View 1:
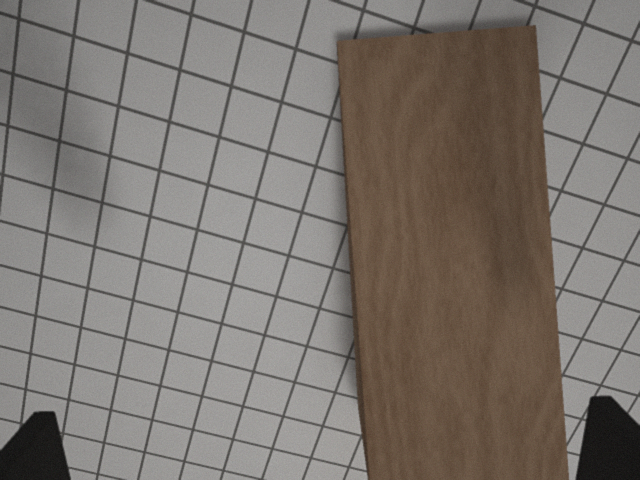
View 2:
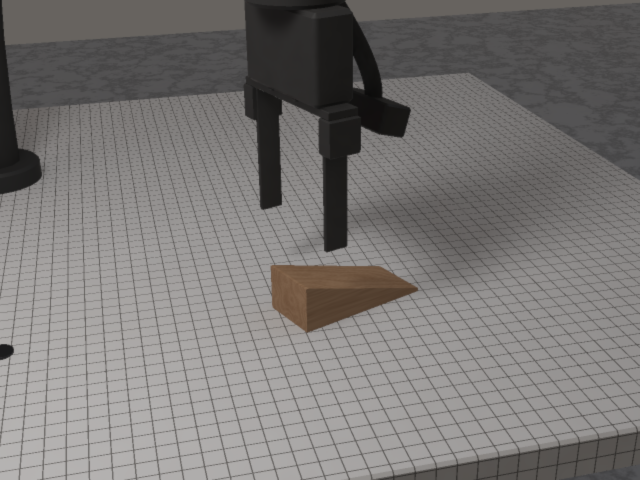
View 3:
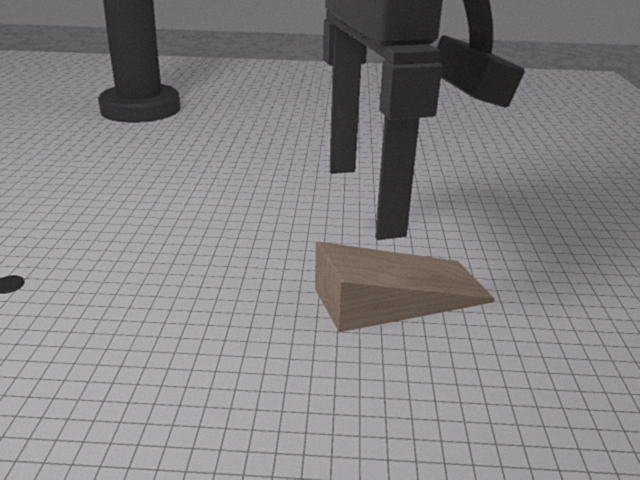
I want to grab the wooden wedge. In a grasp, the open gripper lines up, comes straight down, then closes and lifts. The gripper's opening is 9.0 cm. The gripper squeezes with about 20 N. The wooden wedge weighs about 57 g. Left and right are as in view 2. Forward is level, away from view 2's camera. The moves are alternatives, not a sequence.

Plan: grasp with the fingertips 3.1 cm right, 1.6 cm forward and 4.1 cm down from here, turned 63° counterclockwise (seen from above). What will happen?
It slips out of the fingers as they lift.

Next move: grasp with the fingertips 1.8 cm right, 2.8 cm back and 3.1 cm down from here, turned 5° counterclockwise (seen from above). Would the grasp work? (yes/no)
yes

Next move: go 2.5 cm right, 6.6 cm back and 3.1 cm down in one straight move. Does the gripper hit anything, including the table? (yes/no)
yes
